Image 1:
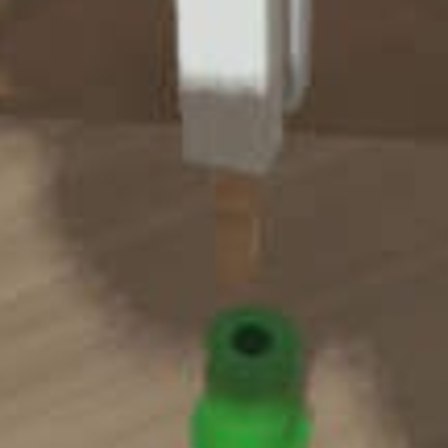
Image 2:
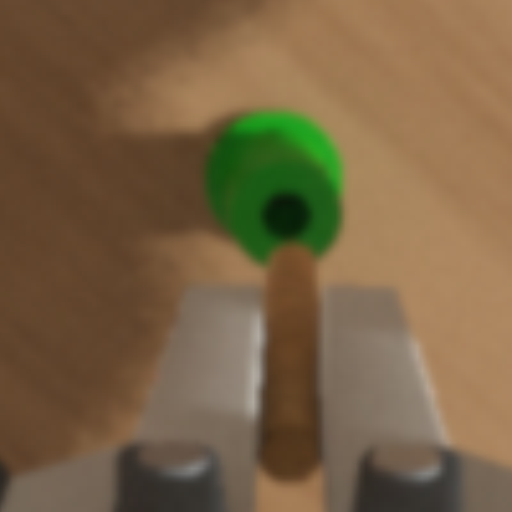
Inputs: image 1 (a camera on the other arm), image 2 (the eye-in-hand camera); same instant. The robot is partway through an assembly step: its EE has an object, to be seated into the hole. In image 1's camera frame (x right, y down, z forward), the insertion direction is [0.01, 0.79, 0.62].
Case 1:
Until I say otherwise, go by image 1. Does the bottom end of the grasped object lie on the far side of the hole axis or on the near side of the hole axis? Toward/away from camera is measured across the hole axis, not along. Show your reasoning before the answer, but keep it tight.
Image 1: tip at [235, 274], hole at [252, 340]
Image 2: tip at [292, 267], hole at [286, 215]
Let g be the gap along the axis, d the offset away from image 1's camera, and s the offset to the right in image 1
s ≈ -2.5 mm
In image 1 it looks 8.0 mm out along the axis: 0.63 g + 0.77 d + 0.01 s = 8.0
In image 2 it looks -1.1 mm across the axis (right is positive): -1.0 d + 0.07 s = -1.1
Solving: g = 11.6 mm, d = 0.9 mm
Answer: far side

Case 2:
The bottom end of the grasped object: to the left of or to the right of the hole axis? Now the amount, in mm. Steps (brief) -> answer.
Tip at [235, 274], hole at [252, 340]
Gap along the axis ≈ 11.6 mm
Pushed straight in, it lands at [233, 333]
Its miss has a component of 19.1 px left
Scale that way ≈ 7.75 px/mm
Offset = 19.1 / 7.75 = 2.5 mm
Answer: 2.5 mm left
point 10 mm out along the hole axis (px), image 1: [254, 289]
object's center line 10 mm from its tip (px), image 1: [235, 214]
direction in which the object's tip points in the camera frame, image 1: [0.02, 0.84, 0.54]
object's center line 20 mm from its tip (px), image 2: [291, 333]
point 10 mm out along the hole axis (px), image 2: [294, 238]
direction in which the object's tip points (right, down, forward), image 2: [0.00, -0.22, 0.98]
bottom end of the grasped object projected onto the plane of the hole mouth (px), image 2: [284, 239]

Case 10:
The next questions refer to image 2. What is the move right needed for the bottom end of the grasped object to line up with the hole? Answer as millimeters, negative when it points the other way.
0.3

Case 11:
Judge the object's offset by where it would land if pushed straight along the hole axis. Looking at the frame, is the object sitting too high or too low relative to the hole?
Too low
